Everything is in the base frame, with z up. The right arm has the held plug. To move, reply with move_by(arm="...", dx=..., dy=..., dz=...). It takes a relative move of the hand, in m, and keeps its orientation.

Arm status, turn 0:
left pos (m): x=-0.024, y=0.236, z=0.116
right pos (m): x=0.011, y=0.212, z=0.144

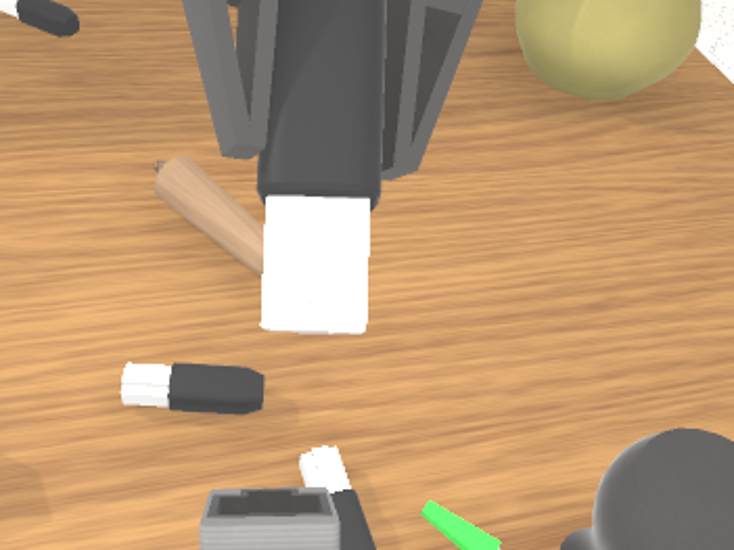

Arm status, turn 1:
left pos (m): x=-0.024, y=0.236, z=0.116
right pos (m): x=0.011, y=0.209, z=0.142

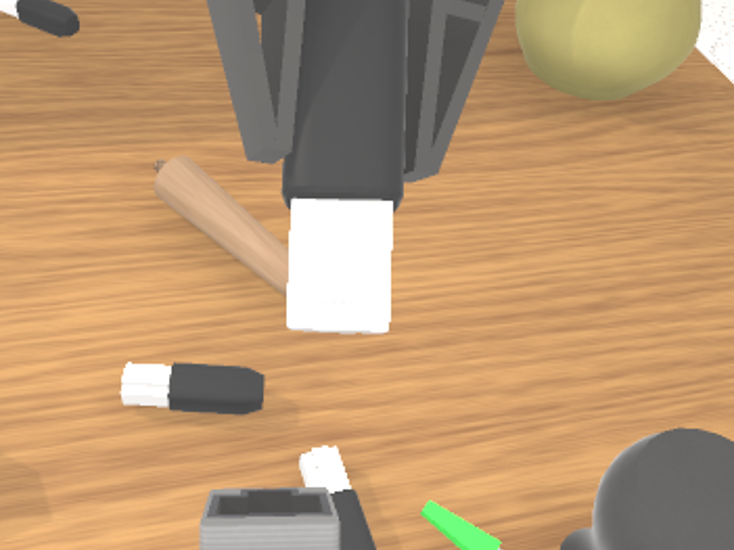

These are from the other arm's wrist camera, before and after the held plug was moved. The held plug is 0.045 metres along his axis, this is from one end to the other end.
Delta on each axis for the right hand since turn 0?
x=0.000, y=-0.003, z=-0.002

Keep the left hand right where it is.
move_by(arm="left", dx=0.000, dy=0.000, dz=0.000)
